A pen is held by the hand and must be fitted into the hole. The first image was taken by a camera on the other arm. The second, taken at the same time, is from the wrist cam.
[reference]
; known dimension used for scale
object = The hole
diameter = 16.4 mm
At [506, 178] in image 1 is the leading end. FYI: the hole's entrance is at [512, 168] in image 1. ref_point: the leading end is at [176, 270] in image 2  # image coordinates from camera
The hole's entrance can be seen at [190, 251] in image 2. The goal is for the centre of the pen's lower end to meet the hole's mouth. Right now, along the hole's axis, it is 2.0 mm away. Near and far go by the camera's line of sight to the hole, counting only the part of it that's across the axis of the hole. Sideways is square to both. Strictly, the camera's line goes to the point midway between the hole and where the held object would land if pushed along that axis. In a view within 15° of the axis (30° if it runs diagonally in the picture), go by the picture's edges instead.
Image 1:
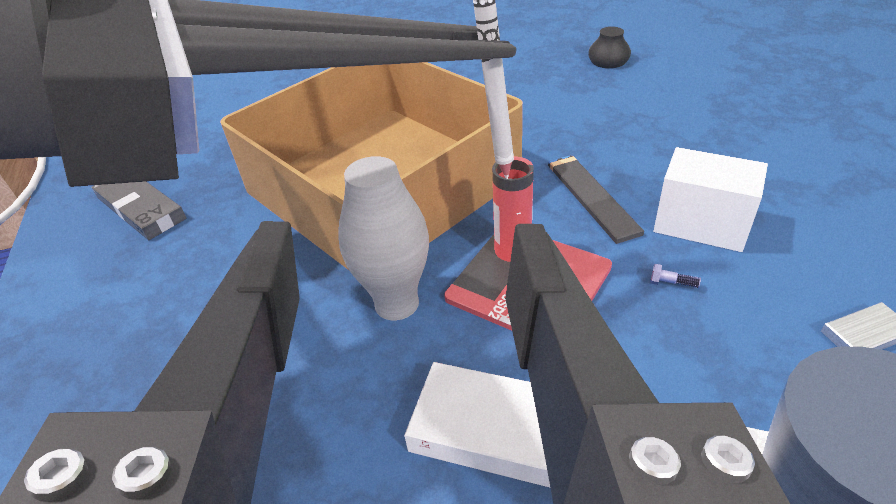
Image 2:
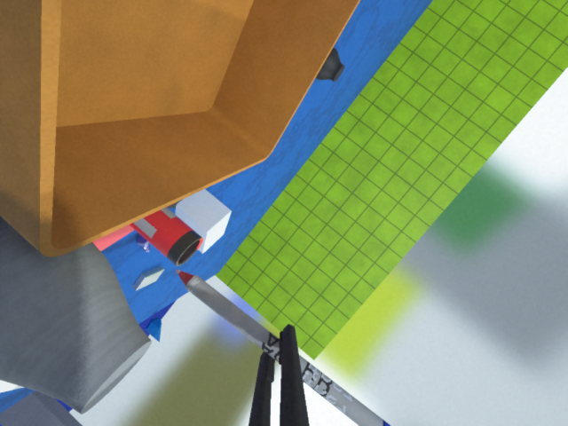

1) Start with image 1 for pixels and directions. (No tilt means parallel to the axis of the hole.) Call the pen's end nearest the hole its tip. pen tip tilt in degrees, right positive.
6
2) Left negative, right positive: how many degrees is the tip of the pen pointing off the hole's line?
6°
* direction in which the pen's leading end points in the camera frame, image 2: [-0.82, -0.55, 0.17]
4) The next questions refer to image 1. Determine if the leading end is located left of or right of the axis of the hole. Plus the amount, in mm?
3 mm left
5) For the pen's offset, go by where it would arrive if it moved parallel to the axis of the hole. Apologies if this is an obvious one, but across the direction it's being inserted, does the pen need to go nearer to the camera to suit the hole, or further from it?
further
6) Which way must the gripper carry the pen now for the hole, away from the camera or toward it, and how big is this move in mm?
Away from the camera, 11 mm.
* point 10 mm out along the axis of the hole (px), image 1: [512, 151]
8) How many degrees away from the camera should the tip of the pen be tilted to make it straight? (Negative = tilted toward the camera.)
3°
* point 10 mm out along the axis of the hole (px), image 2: [203, 263]
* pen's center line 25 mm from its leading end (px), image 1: [501, 132]
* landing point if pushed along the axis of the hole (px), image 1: [507, 182]
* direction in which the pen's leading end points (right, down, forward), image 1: [0.17, 0.77, 0.62]
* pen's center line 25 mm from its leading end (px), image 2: [212, 298]
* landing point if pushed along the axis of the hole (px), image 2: [173, 267]
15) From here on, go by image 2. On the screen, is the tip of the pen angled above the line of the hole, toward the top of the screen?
No
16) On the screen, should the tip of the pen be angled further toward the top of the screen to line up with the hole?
Yes
